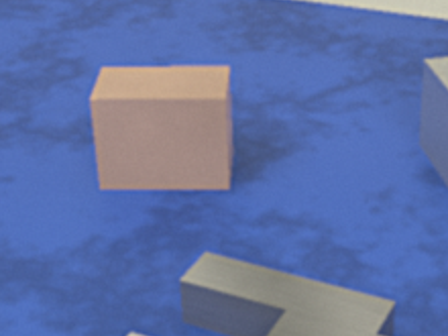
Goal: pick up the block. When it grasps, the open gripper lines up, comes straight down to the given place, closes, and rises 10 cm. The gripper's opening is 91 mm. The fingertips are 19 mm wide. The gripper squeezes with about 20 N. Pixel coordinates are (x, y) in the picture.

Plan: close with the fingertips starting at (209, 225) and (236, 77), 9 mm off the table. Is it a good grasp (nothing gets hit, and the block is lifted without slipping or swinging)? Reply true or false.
true
